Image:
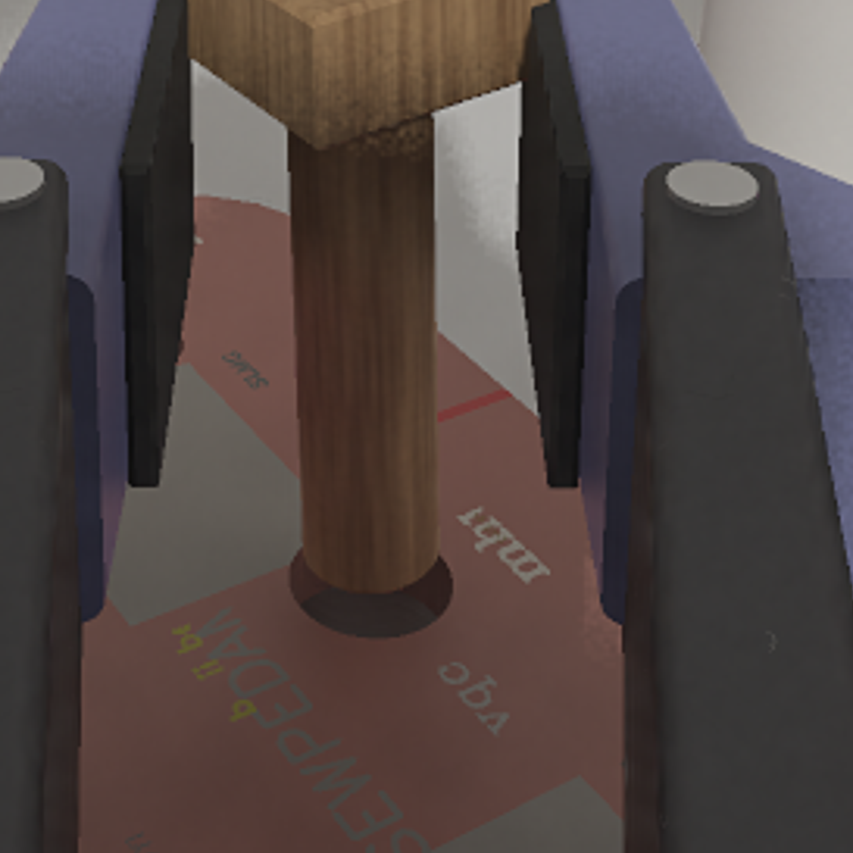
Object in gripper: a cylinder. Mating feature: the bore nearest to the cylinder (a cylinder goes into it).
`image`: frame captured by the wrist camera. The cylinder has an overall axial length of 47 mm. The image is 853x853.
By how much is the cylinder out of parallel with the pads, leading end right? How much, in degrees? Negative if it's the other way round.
2
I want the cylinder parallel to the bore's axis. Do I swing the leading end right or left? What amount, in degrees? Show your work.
Leading end at (371, 554)
30 mm back along its center line: (361, 177)
If it were straight, that would be at (401, 178)
The difference has a component of 40.3 px left
At about 14.91 px/mm, that's 40.3 / 14.91 = 2.7 mm
Its upper end leans asin(2.7 / 30) = 5° that way, so its leading end points right
=> left, 5°
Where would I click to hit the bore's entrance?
(370, 579)
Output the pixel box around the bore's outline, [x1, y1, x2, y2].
[288, 525, 453, 638]
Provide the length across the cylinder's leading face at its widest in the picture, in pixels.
116 px
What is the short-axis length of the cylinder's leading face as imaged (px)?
77 px
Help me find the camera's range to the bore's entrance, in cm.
15.8 cm
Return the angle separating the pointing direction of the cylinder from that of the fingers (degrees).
90°
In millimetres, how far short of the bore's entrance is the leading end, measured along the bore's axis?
1.6 mm
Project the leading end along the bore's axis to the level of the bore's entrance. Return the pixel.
(370, 573)
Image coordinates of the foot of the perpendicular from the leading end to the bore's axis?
(372, 560)
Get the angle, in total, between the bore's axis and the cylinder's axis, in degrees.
5°
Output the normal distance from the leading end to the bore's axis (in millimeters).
0.7 mm
